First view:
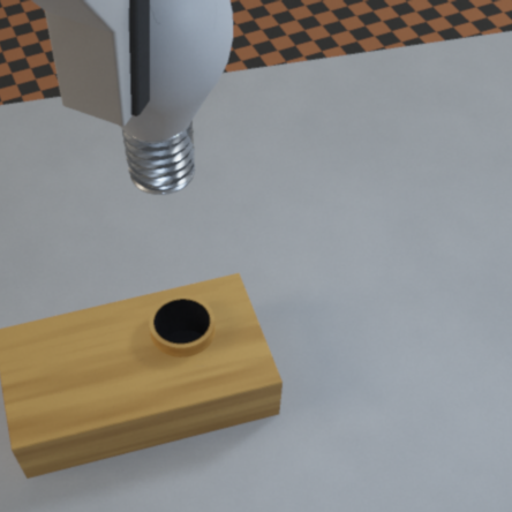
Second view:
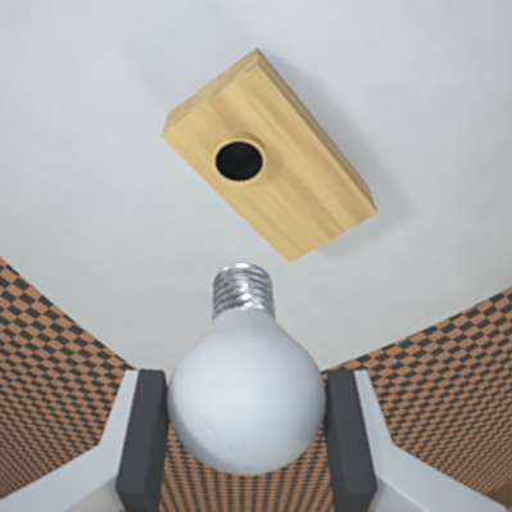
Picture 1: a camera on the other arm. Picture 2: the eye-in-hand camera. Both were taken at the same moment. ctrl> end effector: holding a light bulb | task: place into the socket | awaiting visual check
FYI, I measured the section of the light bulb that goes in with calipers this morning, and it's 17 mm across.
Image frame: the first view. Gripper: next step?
Shift the light bulb 1.3 mm to the right and 1.3 mm further from the camera. Then push it straight in.
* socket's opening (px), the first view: (181, 321)
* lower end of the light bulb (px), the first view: (162, 172)
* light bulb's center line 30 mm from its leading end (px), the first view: (150, 64)
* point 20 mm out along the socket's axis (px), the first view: (177, 279)
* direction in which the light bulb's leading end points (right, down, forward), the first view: [0.05, 0.49, 0.87]
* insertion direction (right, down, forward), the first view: [0.04, 0.51, 0.86]
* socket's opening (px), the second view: (239, 162)
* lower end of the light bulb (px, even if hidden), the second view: (242, 282)
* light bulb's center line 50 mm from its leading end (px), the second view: (248, 445)
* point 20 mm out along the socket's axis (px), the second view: (238, 193)
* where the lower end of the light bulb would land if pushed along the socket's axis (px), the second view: (243, 163)
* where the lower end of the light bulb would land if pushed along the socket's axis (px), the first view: (178, 324)
